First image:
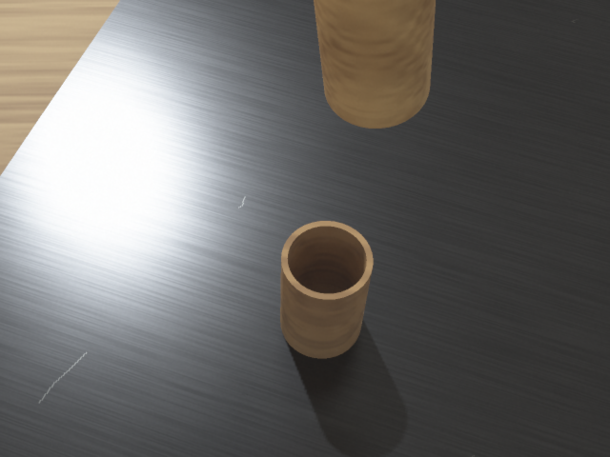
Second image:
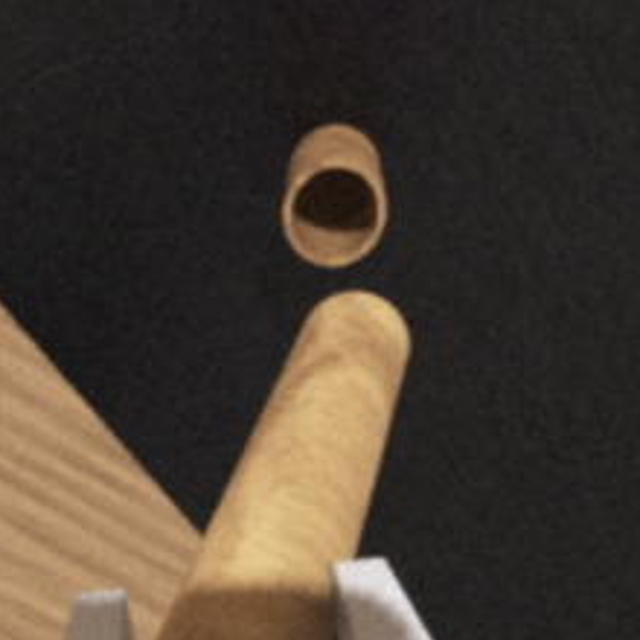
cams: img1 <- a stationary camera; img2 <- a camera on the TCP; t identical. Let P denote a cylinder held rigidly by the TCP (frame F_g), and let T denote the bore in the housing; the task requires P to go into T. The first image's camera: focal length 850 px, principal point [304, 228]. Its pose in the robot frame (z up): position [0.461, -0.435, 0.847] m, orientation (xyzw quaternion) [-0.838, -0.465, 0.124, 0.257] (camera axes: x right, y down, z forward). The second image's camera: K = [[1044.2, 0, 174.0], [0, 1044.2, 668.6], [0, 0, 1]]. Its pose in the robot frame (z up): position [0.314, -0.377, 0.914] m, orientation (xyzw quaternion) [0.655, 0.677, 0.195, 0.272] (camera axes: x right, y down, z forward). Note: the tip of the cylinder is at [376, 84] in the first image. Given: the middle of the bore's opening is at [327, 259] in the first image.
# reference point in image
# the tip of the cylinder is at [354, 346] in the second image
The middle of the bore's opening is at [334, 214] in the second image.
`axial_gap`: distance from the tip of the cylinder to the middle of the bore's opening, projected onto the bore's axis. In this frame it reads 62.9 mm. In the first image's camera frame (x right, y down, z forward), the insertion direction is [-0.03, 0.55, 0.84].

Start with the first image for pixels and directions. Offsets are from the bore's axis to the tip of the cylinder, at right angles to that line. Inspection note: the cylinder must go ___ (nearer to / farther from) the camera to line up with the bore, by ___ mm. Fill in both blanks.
Farther from, 1.4 mm

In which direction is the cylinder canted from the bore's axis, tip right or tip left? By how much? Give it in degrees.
right, 6.1°

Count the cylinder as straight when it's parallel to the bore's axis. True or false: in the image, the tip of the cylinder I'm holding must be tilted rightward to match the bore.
False

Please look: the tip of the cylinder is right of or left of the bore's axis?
right

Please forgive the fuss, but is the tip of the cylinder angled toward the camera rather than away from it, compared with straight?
No
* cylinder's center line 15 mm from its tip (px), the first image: [375, 27]
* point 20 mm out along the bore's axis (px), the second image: [334, 242]
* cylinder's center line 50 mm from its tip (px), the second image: [301, 490]
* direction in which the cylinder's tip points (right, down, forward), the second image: [0.27, -0.62, 0.73]
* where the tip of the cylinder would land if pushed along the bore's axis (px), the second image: [348, 236]
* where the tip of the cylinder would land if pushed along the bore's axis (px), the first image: [349, 266]
